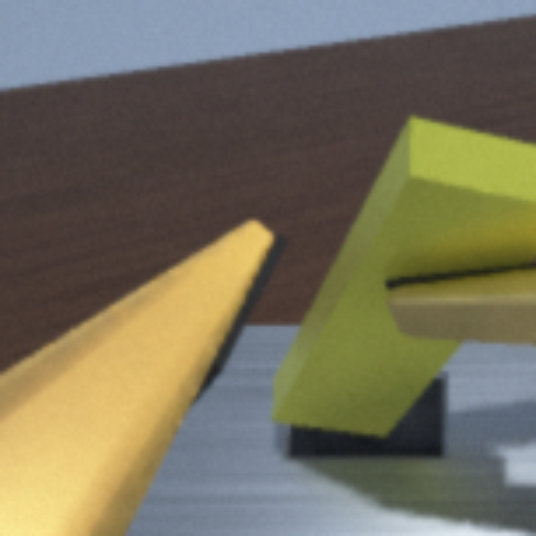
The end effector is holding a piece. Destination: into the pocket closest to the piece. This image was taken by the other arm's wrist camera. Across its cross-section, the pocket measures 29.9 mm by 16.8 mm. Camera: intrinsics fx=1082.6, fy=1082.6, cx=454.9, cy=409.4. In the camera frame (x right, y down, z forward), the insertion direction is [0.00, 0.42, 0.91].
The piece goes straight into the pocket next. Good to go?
No. Swing the piece's tail end 20° left and 5° away from the camera, pivoting on its leading end. Shift the piece 6.6 mm right. Then slide it straight in.
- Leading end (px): [330, 407]
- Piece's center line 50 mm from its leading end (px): [415, 280]
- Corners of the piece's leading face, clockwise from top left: [274, 378], [386, 394], [385, 436], [271, 421]
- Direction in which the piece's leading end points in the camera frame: [-0.35, 0.38, 0.86]
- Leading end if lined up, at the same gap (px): [364, 401]
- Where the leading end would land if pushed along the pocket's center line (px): [333, 421]
